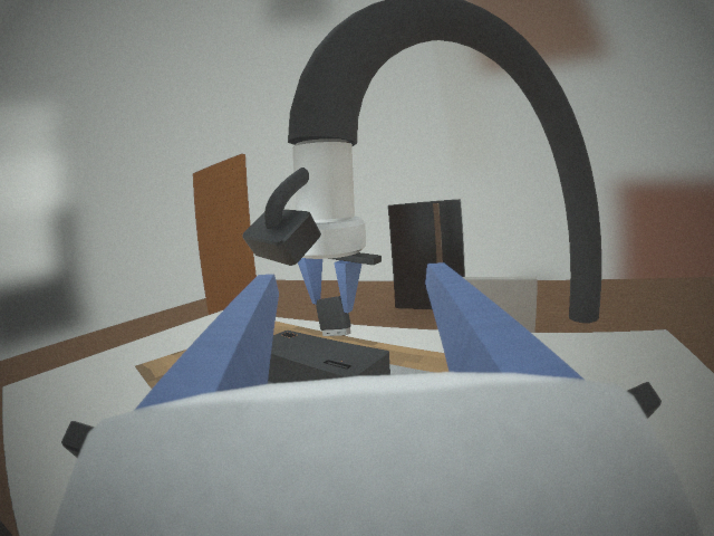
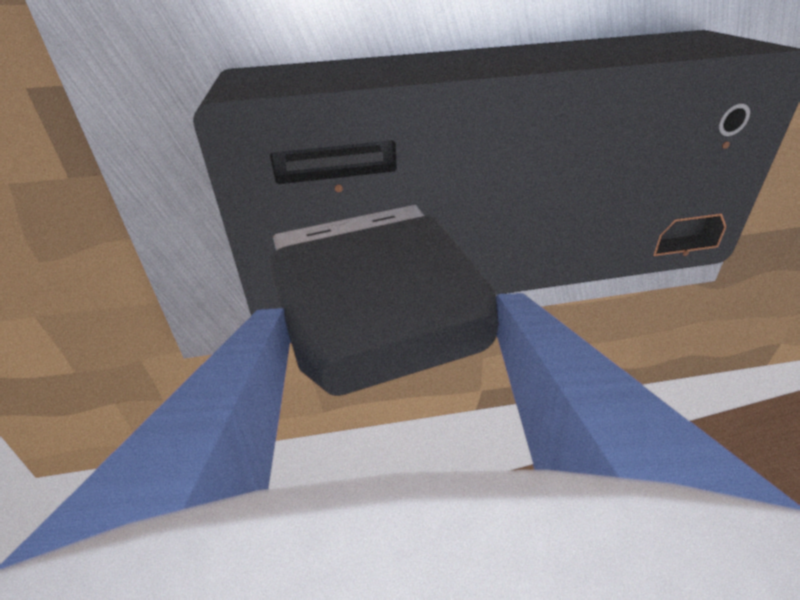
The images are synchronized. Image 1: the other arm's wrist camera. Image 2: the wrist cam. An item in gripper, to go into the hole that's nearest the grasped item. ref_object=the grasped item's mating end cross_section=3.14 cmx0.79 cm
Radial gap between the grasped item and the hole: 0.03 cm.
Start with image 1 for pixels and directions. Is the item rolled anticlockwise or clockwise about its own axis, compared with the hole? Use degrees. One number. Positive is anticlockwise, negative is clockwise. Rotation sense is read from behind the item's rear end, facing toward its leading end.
-1

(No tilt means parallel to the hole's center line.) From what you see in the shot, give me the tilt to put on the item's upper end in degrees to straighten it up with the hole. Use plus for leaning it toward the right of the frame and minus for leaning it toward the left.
4°

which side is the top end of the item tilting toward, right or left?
left

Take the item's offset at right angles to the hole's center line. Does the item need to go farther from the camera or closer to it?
Closer to the camera, by 4.0 mm.

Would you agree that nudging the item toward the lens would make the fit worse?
No

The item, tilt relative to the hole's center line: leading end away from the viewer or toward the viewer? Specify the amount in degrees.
toward, 11°

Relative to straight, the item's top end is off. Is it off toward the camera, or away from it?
away
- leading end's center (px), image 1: (336, 334)
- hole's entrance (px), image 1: (337, 364)
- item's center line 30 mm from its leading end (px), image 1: (330, 304)
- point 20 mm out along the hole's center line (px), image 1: (335, 346)
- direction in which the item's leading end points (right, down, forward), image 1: [0.18, 0.98, -0.05]
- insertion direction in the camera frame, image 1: [0.09, 0.99, 0.14]
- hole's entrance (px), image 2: (335, 162)
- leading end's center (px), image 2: (349, 234)
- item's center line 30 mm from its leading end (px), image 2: (399, 326)
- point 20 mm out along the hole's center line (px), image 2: (340, 194)
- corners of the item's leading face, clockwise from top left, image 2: (272, 234), (417, 203), (416, 234), (279, 265)
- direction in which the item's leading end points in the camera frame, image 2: [-0.36, -0.62, 0.70]
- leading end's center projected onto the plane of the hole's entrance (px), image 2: (339, 180)
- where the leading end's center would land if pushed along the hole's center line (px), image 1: (339, 362)

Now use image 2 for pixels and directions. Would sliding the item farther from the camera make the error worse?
Yes

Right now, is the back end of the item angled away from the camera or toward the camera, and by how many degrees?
Away from the camera, 6 degrees

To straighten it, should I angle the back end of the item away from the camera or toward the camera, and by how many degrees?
Toward the camera, 6 degrees
